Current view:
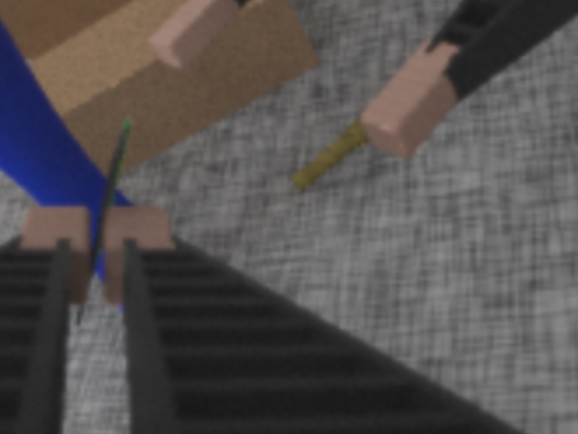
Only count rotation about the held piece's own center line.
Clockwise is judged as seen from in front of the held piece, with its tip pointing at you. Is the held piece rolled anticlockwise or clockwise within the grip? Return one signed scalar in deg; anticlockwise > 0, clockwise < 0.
12
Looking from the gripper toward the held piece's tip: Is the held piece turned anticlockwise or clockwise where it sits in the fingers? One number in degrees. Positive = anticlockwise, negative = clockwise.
-12
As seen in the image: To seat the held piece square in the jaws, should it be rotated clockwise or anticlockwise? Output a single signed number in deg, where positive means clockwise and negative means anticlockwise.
-12
